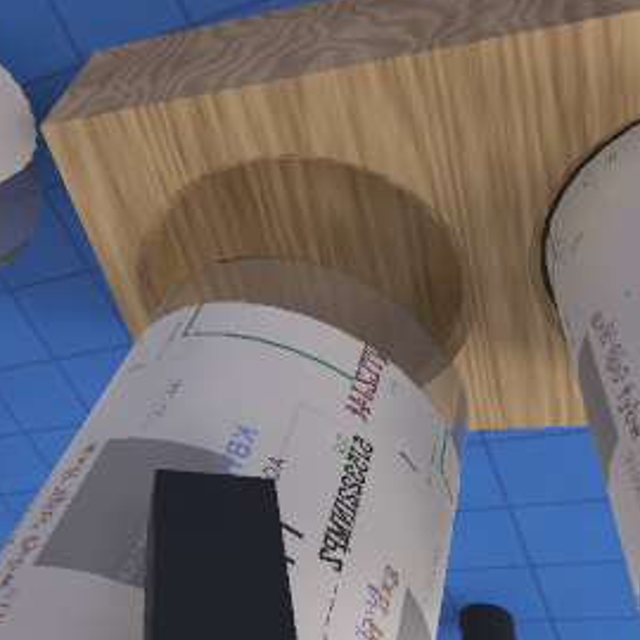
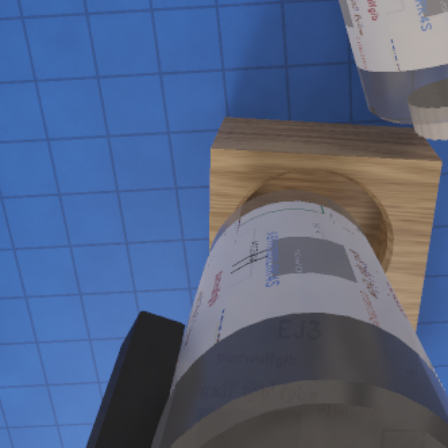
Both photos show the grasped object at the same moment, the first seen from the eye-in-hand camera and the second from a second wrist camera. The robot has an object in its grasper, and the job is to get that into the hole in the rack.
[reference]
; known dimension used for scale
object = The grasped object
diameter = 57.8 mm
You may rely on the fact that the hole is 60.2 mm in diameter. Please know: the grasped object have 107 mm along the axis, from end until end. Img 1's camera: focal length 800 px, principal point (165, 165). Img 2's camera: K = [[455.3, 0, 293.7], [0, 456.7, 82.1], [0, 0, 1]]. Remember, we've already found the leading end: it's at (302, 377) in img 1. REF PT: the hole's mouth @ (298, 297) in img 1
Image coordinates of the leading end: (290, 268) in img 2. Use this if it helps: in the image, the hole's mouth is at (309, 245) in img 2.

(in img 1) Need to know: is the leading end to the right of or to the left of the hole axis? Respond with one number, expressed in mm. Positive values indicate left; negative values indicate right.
-2.5
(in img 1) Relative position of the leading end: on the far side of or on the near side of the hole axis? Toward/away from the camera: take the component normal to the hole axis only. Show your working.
Img 1: leading end at (302, 377), hole at (298, 297)
Img 2: leading end at (290, 268), hole at (309, 245)
Let g be the gap along the axis, d the offset away from img 1's camera, and s the offset to the right in img 1
s ≈ 2.5 mm
In img 1 it looks 14.2 mm out along the axis: 0.66 g + 0.75 d - 0.01 s = 14.2
In img 2 it looks 7.2 mm out along the axis: 0.57 g - 0.35 d + 0.75 s = 7.2
Solving: g = 13.6 mm, d = 7.0 mm
Final answer: far side
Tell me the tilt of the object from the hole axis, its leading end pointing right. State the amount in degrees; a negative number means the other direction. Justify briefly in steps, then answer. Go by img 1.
Leading end at (302, 377)
20 mm back along its center line: (268, 463)
If it were straight, that would be at (291, 468)
The difference has a component of 23.9 px left
At about 6.25 px/mm, that's 23.9 / 6.25 = 3.8 mm
Its rear end leans asin(3.8 / 20) = 11° that way, so its leading end points right
Final answer: 11
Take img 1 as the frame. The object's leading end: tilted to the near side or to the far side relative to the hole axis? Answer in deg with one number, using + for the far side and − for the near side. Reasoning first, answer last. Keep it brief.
If it were straight, the object would be seen about 46° from end-on
It's seen about 48° from end-on
Its rear end leans 48 - 46 = 2° to the far side, so its leading end points to the near side
Final answer: -2
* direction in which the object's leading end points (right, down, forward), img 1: [0.40, -0.51, 0.76]
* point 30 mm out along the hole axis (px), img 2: (313, 302)
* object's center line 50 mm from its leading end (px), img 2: (298, 366)
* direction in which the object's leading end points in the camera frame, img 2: [-0.05, -0.07, 1.00]
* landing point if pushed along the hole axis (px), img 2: (290, 245)
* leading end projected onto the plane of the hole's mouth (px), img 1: (307, 325)
